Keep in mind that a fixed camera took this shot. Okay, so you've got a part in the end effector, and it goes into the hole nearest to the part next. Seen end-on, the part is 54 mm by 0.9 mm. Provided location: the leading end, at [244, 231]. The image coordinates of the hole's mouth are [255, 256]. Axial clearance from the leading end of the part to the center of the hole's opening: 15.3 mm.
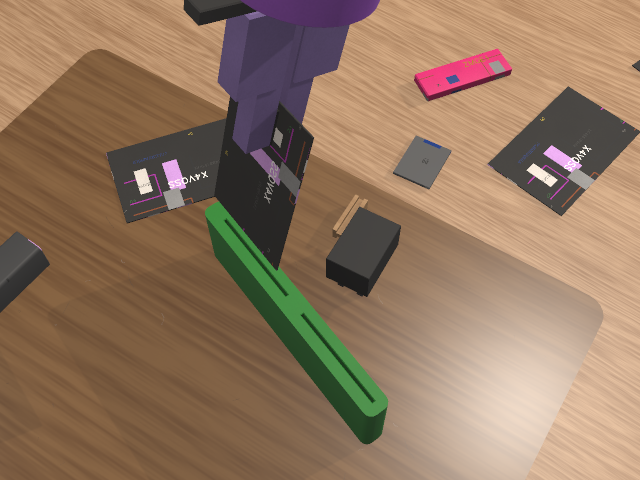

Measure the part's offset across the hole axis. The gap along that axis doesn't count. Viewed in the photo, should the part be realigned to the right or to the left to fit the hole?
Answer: Right

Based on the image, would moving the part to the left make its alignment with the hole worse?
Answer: Yes

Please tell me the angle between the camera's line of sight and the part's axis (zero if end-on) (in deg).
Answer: 41

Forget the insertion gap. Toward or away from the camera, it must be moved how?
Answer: Toward the camera

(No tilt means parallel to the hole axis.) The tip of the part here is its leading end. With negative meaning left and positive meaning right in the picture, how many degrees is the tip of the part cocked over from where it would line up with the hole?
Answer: -14°

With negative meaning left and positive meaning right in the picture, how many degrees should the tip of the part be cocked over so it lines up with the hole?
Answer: 14°

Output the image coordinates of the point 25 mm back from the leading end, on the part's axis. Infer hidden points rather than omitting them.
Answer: [252, 197]

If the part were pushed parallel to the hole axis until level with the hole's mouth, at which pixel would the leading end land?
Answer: [247, 247]

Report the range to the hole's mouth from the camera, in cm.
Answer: 39.7 cm

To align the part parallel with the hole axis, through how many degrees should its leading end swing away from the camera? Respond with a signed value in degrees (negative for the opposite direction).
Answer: 7
